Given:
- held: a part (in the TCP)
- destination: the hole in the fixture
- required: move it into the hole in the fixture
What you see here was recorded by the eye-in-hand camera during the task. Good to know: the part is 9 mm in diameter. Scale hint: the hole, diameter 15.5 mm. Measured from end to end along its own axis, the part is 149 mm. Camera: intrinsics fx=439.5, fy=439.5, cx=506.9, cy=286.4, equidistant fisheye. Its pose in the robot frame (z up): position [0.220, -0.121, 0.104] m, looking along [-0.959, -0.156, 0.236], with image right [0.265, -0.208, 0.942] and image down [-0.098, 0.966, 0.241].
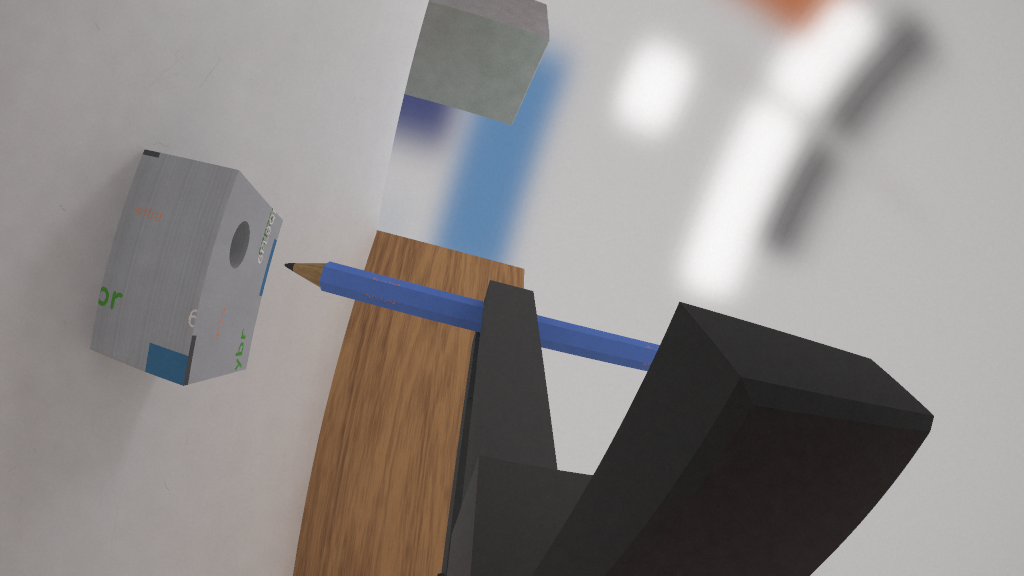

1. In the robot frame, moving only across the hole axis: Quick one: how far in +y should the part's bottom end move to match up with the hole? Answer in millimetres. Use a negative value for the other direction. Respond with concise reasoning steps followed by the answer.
Move down in the image ≈ -2.4 mm, along [-0.09, 1.00, 0.00]
Move away from the camera ≈ 4.8 mm, along [-1.00, -0.09, 0.00]
y: -2.4 × 1.0 + 4.8 × -0.09 = -2.8 mm
Answer: -2.8
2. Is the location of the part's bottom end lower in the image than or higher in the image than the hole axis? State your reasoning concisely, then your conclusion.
Leading end at (285, 264), hole at (240, 244)
Gap along the axis ≈ 18.2 mm
Pushed straight in, it lands at (232, 250)
Its miss has a component of 7.6 px down in the image
Scale that way ≈ 3.22 px/mm
Offset = 7.6 / 3.22 = 2.4 mm
Answer: lower
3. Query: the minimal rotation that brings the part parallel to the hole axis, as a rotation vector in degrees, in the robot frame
[1, -8, 0]
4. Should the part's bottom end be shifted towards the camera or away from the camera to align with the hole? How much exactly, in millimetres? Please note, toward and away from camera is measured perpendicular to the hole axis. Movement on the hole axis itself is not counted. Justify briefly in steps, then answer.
Leading end at (285, 264), hole at (240, 244)
Gap along the axis ≈ 18.2 mm
Pushed straight in, it lands at (232, 250)
Its miss has a component of 5.3 px towards the camera
Scale that way ≈ 1.12 px/mm
Offset = 5.3 / 1.12 = 4.7 mm
Answer: away, 4.7 mm
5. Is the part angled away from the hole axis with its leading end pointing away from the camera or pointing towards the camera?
away
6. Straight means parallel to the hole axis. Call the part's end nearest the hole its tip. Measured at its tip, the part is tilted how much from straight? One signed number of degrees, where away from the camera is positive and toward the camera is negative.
+8°
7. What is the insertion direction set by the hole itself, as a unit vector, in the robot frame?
[0.00, 0.00, -1.00]
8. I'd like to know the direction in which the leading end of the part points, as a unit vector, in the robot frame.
[-0.14, -0.02, -0.99]
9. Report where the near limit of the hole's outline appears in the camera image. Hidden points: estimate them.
(231, 242)
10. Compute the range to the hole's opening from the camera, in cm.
14.8 cm
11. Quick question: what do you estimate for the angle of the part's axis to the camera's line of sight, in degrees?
67 degrees
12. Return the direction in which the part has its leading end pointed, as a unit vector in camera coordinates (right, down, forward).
[-0.96, -0.25, -0.10]
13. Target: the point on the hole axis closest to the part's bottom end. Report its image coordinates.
(290, 258)
